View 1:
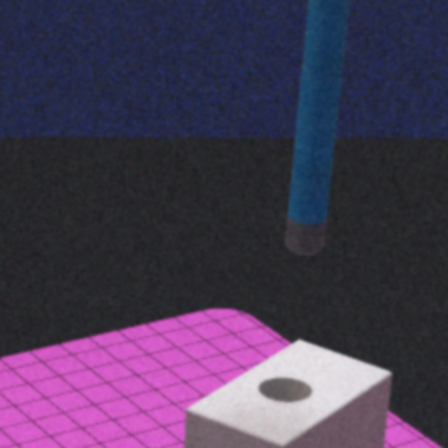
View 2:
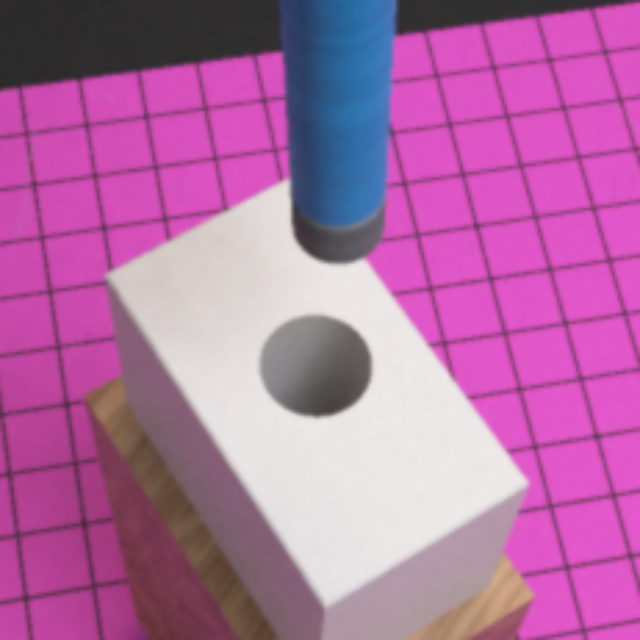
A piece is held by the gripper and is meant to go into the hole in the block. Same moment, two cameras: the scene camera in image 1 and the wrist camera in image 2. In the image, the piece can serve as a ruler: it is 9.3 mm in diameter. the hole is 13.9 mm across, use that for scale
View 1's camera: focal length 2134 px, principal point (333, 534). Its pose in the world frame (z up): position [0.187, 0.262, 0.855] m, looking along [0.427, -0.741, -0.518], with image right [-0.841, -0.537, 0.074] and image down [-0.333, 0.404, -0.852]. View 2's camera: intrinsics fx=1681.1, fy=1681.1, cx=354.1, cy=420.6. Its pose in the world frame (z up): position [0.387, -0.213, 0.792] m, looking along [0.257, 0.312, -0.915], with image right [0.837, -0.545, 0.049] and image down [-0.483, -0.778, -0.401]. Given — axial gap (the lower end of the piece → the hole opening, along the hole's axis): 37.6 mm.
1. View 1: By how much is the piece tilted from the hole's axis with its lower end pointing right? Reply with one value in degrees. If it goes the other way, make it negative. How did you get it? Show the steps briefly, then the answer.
Lower end at (303, 248)
50 mm back along its center line: (324, 52)
If it were straight, that would be at (318, 49)
The difference has a component of 5.9 px right
At about 4.35 px/mm, that's 5.9 / 4.35 = 1.4 mm
Its top leans asin(1.4 / 50) = 2° that way, so its lower end points left
Answer: -2
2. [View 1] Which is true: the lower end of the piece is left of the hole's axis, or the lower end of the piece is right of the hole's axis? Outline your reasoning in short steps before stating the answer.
Lower end at (303, 248), hole at (285, 389)
Gap along the axis ≈ 37.6 mm
Pushed straight in, it lands at (293, 386)
Its miss has a component of 8.3 px right
Scale that way ≈ 3.98 px/mm
Offset = 8.3 / 3.98 = 2.1 mm
Answer: Right
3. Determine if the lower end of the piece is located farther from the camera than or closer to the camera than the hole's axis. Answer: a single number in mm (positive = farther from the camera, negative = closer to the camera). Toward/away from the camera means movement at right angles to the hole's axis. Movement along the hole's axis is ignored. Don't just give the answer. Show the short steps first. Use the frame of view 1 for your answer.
View 1: lower end at (303, 248), hole at (285, 389)
View 2: lower end at (338, 228), hole at (316, 365)
Let g be the gap along the axis, d the offset away from view 1's camera, and s the offset to the right in view 1
s ≈ 2.1 mm
In view 1 it looks 34.5 mm out along the axis: 0.89 g + 0.46 d = 34.5
In view 2 it looks 1.3 mm across the axis (right is positive): 0.92 d - 0.38 s = 1.3
Solving: g = 37.6 mm, d = 2.3 mm
Answer: 2.3
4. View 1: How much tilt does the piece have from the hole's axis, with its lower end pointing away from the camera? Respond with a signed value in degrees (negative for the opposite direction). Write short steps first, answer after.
If it were straight, the piece would be seen about 66° from end-on
It's seen about 65° from end-on
Its top leans 66 - 65 = 1° closer to the camera, so its lower end points farther from the camera
Answer: 1
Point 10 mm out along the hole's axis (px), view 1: (287, 354)
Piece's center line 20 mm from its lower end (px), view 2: (338, 116)
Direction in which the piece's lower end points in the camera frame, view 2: [-0.01, 0.39, 0.92]
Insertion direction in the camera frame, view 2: [-0.05, 0.40, 0.91]
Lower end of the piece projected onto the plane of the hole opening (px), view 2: (325, 387)
